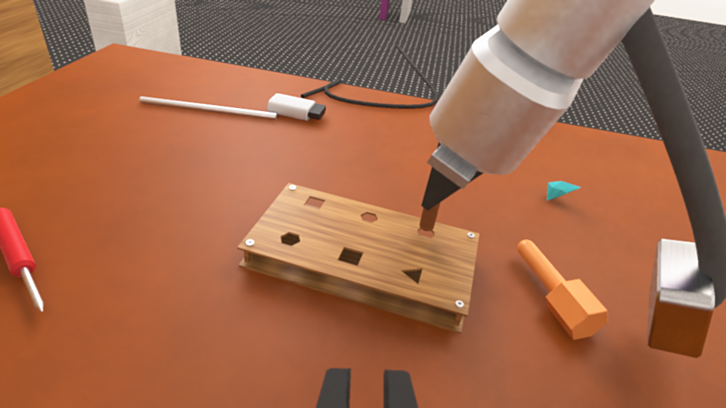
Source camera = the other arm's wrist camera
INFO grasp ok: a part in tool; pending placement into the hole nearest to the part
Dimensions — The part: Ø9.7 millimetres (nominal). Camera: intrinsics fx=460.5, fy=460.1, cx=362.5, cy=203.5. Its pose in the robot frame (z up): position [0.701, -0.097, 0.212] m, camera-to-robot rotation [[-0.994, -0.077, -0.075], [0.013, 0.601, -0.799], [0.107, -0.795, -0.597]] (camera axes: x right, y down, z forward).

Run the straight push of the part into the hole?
No. Move the part 3.4 mm away from the camera. Then slide it straight in.

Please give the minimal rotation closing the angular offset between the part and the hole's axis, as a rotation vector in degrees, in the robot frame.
[0, 0, 0]

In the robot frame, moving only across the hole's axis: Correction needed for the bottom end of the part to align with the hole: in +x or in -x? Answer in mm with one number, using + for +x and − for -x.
-1.6

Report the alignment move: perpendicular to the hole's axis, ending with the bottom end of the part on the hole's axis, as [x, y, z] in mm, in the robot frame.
[-1.6, -3.1, 0.0]
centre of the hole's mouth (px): [426, 232]
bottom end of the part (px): [426, 228]
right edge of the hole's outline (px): [434, 234]
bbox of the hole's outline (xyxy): [417, 227, 434, 238]
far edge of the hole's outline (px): [427, 227]
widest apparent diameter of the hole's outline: 17 px
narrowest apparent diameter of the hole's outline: 11 px
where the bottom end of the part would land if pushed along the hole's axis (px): [424, 235]
